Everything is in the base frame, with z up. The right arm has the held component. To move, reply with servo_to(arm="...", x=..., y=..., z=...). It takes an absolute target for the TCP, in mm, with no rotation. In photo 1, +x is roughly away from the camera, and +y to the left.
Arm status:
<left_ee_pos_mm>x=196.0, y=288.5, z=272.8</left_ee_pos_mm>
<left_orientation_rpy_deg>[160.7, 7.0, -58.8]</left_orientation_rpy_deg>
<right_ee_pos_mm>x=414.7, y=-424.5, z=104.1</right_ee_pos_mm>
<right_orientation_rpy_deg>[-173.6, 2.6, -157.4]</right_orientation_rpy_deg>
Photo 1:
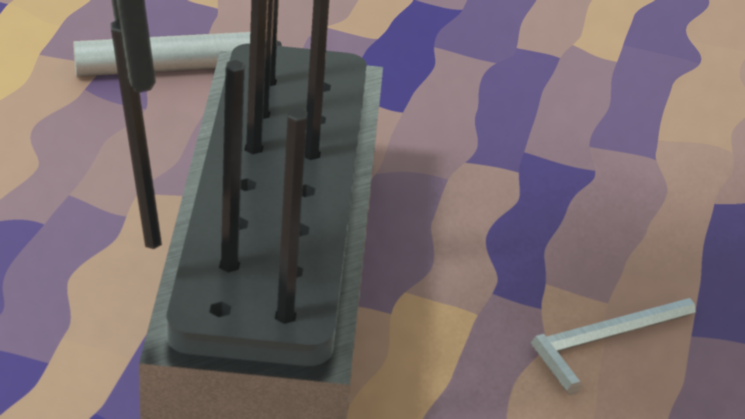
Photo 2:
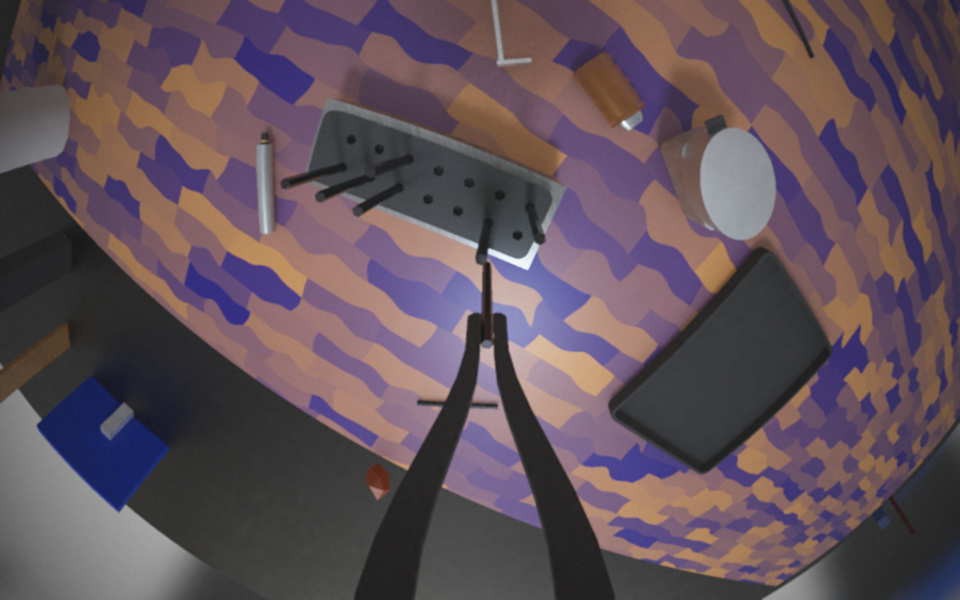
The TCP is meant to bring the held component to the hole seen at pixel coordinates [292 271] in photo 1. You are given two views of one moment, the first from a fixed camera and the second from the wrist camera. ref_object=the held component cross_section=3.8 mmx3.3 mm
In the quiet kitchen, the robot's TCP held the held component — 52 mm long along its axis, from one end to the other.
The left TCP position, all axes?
x=196.0, y=288.5, z=272.8

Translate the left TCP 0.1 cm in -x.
servo_to(arm="left", x=195.0, y=288.5, z=272.8)
